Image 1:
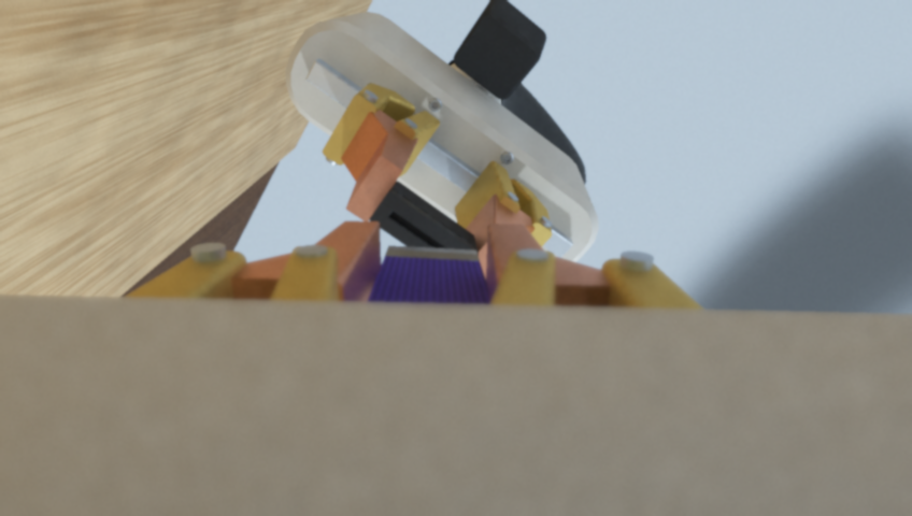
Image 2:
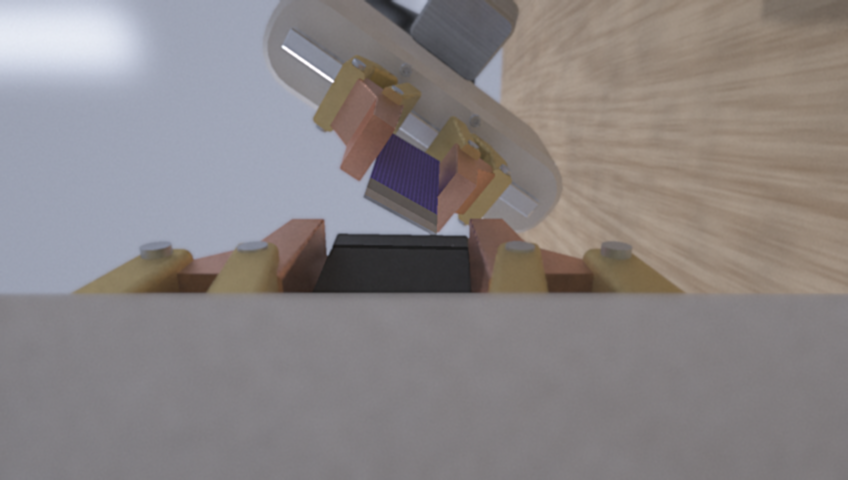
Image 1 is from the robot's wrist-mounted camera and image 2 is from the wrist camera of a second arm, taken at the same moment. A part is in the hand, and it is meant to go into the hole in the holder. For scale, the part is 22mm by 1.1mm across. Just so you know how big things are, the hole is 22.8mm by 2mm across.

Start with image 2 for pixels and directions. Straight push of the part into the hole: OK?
No. Swing the part's rear end 2° away from the viewer, pivoting on its tip. Roll it 32° clockwise, as seen from its rear end. Shift the part 2.2 mm to the right and 1.5 mm away from the viewer. Then slide it straight in.
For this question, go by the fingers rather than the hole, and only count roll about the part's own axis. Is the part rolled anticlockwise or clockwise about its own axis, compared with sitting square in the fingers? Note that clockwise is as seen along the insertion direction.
Clockwise
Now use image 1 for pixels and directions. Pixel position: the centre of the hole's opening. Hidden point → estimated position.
(424, 237)
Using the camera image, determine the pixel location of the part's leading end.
(432, 250)
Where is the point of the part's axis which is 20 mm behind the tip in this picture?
(432, 272)
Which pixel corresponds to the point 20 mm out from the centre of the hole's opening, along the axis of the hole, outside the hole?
(421, 257)
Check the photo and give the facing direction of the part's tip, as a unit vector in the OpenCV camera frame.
[-0.04, -0.26, 0.97]
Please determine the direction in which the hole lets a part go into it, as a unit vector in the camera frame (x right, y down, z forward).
[-0.02, -0.29, 0.96]
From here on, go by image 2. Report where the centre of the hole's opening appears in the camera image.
(402, 252)
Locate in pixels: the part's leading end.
(400, 216)
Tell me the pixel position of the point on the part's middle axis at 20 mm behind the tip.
(406, 182)
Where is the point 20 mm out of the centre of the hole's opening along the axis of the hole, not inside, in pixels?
(409, 213)
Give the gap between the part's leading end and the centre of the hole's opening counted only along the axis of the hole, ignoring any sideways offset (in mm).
14.7
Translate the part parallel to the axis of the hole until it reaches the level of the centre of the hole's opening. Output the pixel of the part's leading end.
(394, 245)
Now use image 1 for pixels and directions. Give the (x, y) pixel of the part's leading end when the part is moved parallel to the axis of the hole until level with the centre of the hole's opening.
(434, 236)
